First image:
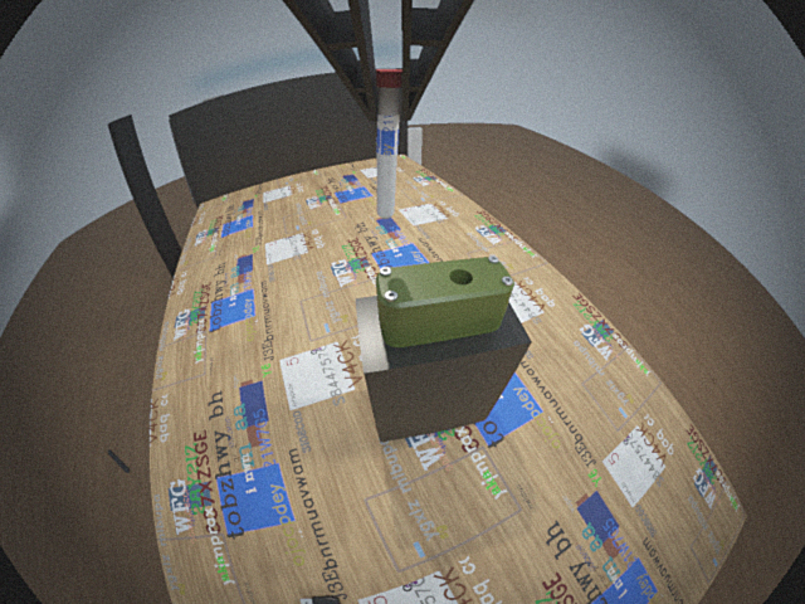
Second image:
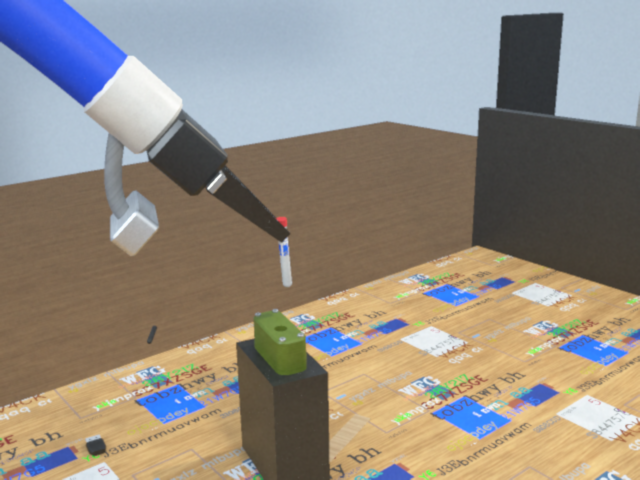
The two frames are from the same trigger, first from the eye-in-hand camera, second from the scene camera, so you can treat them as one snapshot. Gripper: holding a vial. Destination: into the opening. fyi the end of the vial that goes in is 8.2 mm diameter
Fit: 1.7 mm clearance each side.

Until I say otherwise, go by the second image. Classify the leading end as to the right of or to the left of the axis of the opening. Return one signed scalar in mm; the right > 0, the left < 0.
7.6
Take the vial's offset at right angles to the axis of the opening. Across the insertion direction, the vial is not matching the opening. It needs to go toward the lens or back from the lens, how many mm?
Toward the lens, 38.5 mm.
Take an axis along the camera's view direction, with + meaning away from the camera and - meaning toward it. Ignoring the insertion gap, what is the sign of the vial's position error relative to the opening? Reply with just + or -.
+
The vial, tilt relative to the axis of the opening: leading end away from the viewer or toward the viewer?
Away
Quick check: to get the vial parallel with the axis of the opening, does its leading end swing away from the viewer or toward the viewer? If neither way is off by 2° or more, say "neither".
Toward
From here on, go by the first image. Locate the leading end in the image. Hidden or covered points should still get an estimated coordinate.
(385, 217)
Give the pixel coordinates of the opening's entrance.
(461, 276)
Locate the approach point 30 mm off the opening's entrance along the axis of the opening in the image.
(469, 222)
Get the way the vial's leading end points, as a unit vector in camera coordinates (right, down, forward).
[-0.06, 0.64, 0.76]
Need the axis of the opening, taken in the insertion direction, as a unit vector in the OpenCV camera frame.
[0.00, 0.70, 0.72]
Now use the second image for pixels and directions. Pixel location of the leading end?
(287, 286)
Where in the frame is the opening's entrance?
(280, 328)
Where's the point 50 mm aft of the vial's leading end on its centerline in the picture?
(282, 236)
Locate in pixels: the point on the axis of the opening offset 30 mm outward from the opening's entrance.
(279, 297)
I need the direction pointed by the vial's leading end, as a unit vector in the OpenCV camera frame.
[0.08, 0.92, 0.39]
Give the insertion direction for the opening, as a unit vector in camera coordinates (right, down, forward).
[0.02, 0.95, 0.32]
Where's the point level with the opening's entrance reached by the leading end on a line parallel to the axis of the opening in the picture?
(288, 310)
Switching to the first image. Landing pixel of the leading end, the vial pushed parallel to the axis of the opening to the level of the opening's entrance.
(387, 257)
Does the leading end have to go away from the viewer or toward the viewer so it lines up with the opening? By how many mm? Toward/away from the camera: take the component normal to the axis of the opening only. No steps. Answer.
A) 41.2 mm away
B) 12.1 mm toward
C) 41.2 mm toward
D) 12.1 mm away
B
